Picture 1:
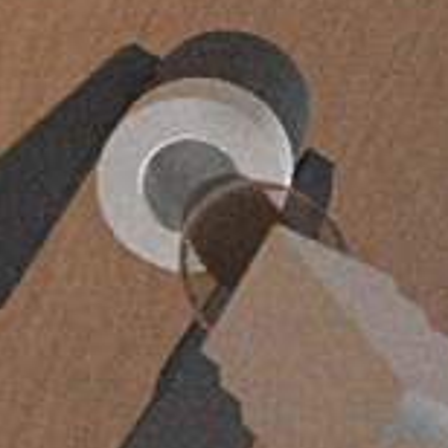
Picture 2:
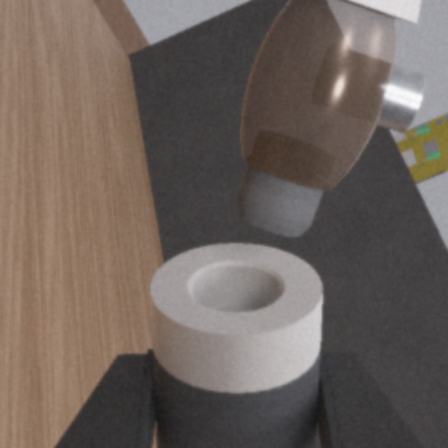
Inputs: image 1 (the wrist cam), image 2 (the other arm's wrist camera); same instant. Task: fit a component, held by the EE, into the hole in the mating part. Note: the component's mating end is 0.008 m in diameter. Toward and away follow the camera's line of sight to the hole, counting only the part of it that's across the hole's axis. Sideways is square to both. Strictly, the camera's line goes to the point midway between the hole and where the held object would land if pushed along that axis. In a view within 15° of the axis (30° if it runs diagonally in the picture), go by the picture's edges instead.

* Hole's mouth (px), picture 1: (191, 186)
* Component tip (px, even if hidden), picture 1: (222, 211)
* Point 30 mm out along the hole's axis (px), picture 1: (123, 327)
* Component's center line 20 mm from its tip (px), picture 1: (287, 297)
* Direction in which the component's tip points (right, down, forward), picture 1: [-0.42, -0.23, 0.88]
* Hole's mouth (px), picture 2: (236, 285)
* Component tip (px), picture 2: (268, 223)
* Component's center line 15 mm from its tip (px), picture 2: (319, 81)
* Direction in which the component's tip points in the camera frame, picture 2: [-0.32, 0.94, 0.14]
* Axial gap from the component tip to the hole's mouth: 6.0 mm
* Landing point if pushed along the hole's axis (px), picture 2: (268, 275)
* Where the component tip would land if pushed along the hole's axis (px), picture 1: (232, 188)
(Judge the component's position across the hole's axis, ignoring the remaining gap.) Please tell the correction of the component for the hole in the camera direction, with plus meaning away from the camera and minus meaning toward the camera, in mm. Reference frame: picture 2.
-2.0 mm
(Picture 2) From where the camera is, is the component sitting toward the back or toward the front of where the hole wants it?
back
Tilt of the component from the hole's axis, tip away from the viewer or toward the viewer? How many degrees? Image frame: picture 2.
14 degrees toward
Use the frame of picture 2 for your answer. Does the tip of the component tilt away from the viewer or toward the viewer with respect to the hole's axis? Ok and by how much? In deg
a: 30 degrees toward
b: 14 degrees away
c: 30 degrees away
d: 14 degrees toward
d
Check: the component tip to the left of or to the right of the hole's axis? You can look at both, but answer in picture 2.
Right
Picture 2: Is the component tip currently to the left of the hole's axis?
No
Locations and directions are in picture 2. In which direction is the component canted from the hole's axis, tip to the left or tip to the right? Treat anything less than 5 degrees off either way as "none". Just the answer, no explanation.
Left
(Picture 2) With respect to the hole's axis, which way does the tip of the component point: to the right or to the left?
Left
